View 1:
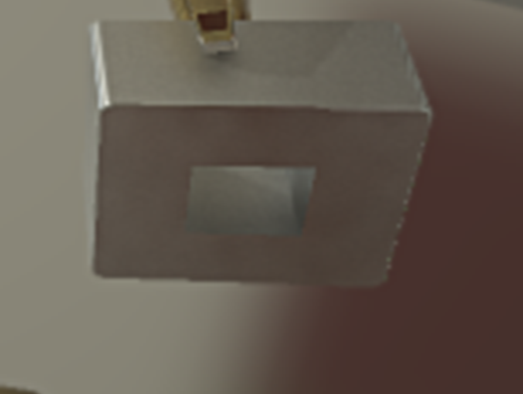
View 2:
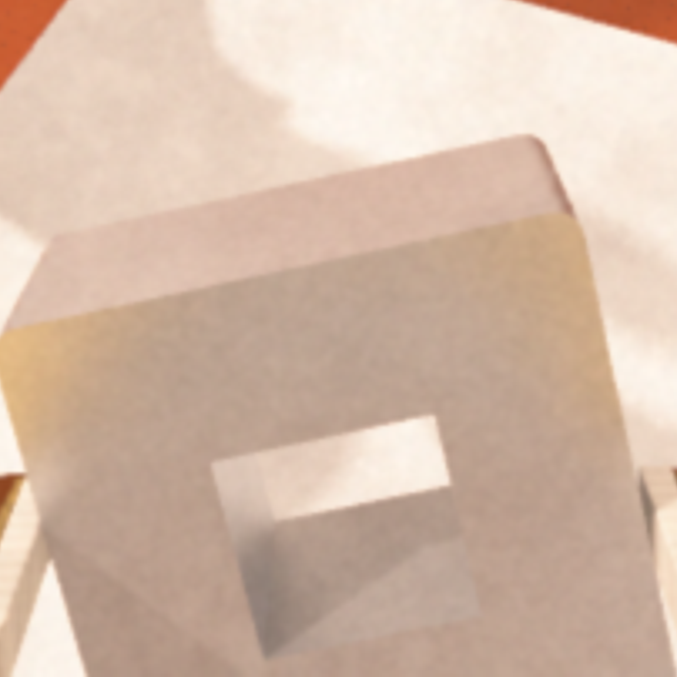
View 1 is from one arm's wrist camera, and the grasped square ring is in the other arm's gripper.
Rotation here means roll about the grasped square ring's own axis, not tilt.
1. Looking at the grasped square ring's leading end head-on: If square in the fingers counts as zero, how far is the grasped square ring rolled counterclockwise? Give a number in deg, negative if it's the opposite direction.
-12

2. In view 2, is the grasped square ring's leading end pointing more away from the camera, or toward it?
Away

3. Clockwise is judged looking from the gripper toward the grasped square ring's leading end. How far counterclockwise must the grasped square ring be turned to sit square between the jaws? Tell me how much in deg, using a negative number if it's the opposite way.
-12

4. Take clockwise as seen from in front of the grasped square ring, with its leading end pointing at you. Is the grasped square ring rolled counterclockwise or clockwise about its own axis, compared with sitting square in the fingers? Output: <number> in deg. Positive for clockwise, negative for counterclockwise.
12
